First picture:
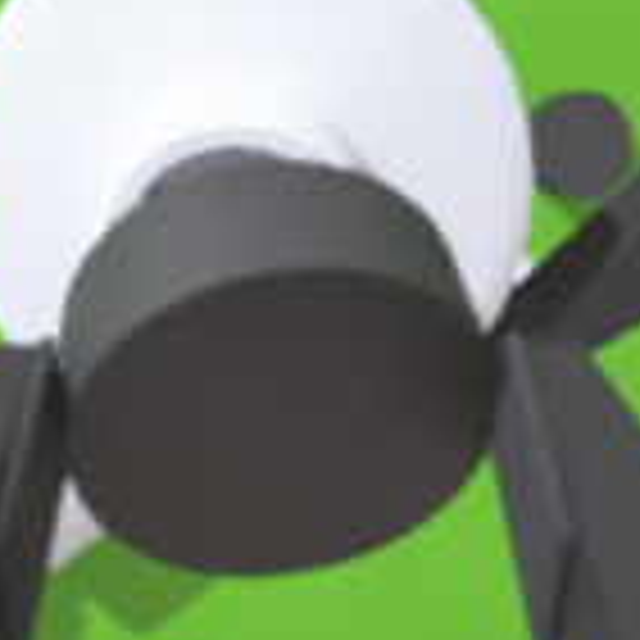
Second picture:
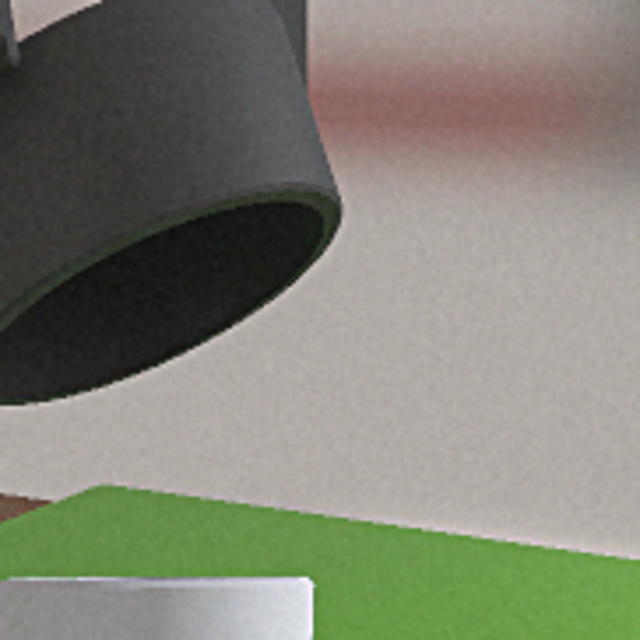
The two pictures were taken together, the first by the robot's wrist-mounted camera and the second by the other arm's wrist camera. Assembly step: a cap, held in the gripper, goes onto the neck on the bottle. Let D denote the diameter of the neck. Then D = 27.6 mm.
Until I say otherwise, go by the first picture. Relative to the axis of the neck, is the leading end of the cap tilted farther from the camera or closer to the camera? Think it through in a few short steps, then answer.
Leading end at (263, 327)
10 mm back along its center line: (283, 415)
If it were straight, that would be at (262, 377)
The difference has a component of 40.2 px farther from the camera
At about 12.37 px/mm, that's 40.2 / 12.37 = 3.2 mm
Its back end leans asin(3.2 / 10) = 19° that way, so its leading end points closer to the camera
Answer: Closer

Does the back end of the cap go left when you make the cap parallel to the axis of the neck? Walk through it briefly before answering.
Leading end at (263, 327)
10 mm back along its center line: (283, 415)
If it were straight, that would be at (262, 377)
The difference has a component of 23.7 px right
At about 13.6 px/mm, that's 23.7 / 13.6 = 1.7 mm
Its back end leans asin(1.7 / 10) = 10° that way, so its leading end points left
Answer: Yes

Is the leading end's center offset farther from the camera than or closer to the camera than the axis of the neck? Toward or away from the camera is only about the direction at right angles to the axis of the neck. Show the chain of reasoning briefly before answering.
The first picture: leading end at (263, 327), neck at (239, 264)
The second picture: leading end at (149, 313), neck at (154, 578)
Let g be the gap along the axis, d the offset away from the first picture's camera, and s the offset to the right in the first picture
s ≈ 2.5 mm
In the first picture it looks 4.8 mm out along the axis: 0.32 g + 0.95 d - 0.03 s = 4.8
In the second picture it looks 20.4 mm out along the axis: 1.0 g + 0.01 d - 0.01 s = 20.4
Solving: g = 20.4 mm, d = -1.8 mm
Answer: Closer
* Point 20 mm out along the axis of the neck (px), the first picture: (231, 343)
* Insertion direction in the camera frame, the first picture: [-0.02, -0.43, 0.90]
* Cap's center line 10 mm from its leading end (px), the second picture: (101, 183)
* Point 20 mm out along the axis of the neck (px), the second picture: (152, 327)
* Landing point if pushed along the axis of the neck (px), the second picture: (151, 578)
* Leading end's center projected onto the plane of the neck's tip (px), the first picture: (266, 248)
